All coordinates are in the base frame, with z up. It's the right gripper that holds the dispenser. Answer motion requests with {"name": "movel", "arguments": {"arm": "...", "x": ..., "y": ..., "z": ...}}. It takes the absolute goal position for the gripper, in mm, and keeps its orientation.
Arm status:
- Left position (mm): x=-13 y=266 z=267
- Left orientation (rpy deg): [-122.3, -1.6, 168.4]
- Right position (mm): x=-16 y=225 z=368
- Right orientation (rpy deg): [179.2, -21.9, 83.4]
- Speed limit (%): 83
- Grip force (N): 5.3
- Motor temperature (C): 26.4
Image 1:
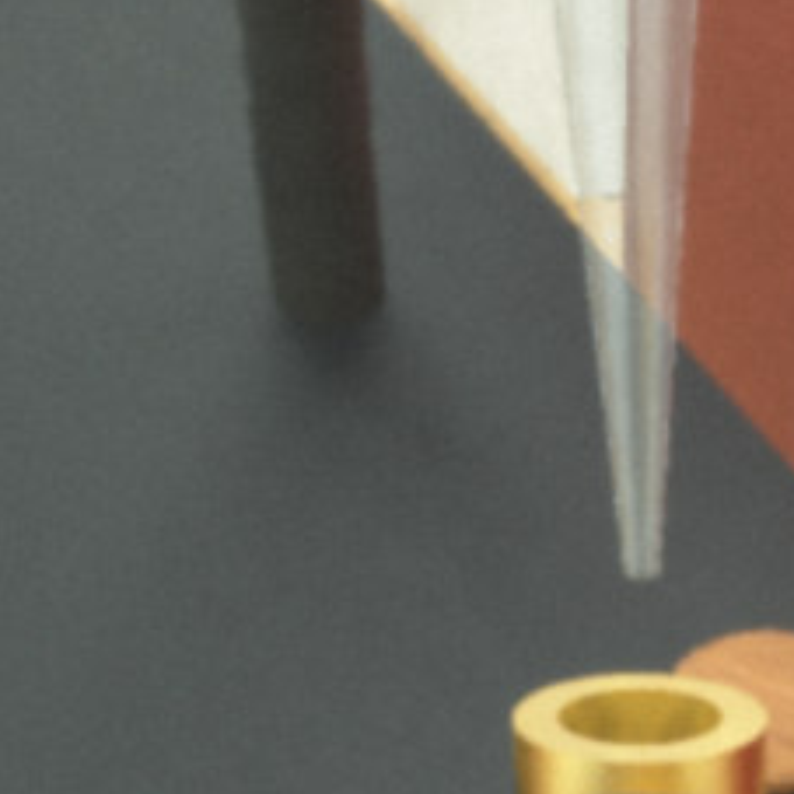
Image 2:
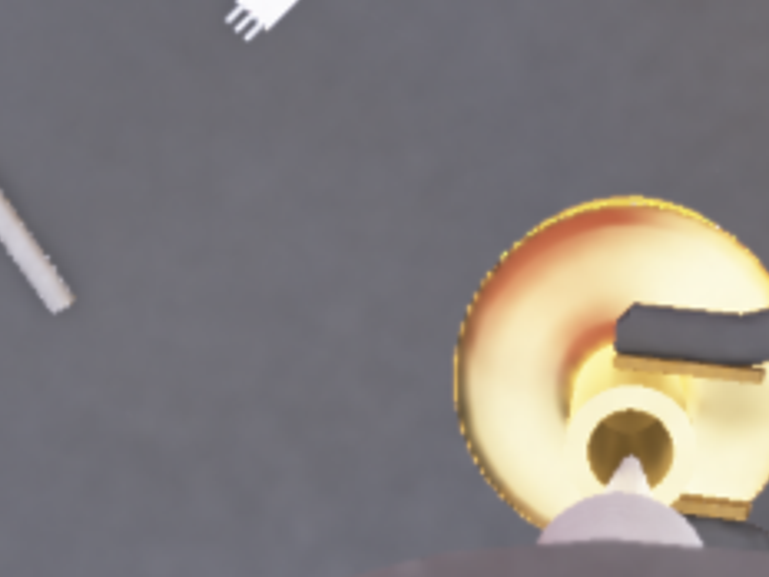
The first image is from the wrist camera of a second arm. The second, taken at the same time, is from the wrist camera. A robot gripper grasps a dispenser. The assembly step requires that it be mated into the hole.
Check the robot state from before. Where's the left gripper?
x=-13 y=266 z=267
